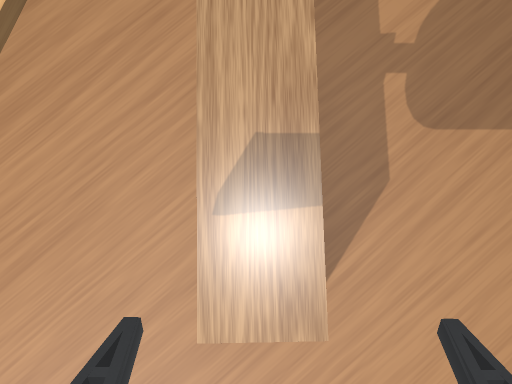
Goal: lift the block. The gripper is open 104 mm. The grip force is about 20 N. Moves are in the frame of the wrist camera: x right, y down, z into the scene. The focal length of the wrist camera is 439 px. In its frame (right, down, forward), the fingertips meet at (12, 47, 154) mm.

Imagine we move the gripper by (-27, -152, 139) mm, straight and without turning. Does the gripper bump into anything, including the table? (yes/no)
yes

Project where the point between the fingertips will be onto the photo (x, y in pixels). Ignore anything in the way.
(233, 33)

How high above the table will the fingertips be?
24 mm
